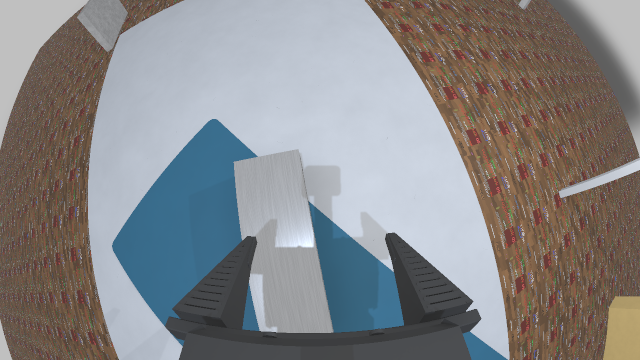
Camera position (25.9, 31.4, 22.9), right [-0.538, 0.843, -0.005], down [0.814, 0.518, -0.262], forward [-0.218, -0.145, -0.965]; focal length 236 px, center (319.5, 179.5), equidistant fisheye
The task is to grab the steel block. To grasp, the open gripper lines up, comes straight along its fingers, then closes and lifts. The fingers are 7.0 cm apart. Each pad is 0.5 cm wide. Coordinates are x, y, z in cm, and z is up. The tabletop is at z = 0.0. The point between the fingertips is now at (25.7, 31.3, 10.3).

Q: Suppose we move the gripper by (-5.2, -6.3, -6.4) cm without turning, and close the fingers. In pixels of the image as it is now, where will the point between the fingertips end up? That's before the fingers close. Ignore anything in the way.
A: (291, 149)

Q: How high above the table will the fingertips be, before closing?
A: 3.9 cm

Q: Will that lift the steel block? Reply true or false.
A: false

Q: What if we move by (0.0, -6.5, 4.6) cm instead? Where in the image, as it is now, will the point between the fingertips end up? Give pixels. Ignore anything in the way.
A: (189, 145)

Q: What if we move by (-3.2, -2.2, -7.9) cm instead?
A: (319, 196)

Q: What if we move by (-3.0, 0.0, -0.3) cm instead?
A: (349, 194)
